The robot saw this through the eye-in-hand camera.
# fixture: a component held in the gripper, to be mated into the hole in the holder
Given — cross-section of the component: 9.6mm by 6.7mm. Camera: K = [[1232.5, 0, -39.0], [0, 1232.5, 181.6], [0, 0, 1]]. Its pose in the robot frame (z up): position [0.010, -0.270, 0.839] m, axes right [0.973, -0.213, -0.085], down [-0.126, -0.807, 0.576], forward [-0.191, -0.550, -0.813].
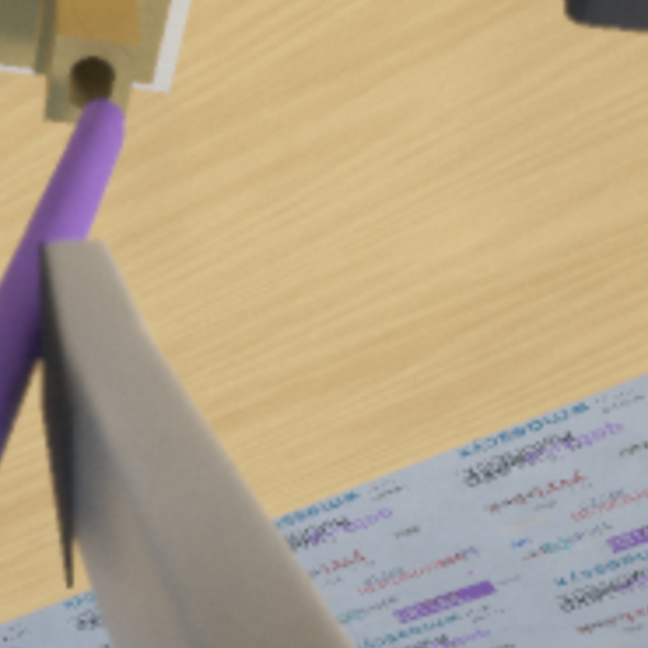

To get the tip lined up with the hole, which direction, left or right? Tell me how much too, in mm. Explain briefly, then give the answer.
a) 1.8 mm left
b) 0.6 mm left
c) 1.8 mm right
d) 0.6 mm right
Tip at (102, 128), hole at (90, 84)
Gap along the axis ≈ 10.8 mm
Pushed straight in, it lands at (101, 92)
Its miss has a component of 11.3 px right
Scale that way ≈ 6.18 px/mm
Offset = 11.3 / 6.18 = 1.8 mm
Final answer: a
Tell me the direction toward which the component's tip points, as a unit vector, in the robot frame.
[0.14, -0.21, -0.97]
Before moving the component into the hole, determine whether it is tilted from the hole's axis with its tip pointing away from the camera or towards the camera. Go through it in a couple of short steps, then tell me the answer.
Tip at (102, 128)
50 mm back along its center line: (35, 281)
If it were straight, that would be at (105, 348)
The difference has a component of 57.9 px towards the camera
At about 6.21 px/mm, that's 57.9 / 6.21 = 9.3 mm
Its rear end leans asin(9.3 / 50) = 11° that way, so its tip points away from the camera
Final answer: away
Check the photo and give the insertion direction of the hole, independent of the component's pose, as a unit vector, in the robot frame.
[0.00, 0.00, -1.00]
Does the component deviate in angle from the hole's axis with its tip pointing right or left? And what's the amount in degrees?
10° right
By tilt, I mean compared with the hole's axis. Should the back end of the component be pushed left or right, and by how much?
Right, 10°
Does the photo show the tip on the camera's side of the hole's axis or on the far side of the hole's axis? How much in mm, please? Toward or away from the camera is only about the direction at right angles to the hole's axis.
1.7 mm to the far side
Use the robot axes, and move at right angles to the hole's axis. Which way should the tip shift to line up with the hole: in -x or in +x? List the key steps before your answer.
Move right ≈ -1.8 mm, along [0.99, -0.14, 0.00]
Move away from the camera ≈ -1.7 mm, along [-0.14, -0.99, 0.00]
x: -1.8 × 0.99 + -1.7 × -0.14 = -1.5 mm
Final answer: -x
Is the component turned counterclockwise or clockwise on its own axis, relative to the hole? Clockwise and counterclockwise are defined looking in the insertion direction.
counterclockwise
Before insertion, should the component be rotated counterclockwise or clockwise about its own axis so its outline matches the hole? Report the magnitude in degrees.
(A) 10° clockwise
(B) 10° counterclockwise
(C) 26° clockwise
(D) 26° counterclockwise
A
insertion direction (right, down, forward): [0.08, -0.58, 0.81]
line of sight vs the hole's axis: 31°
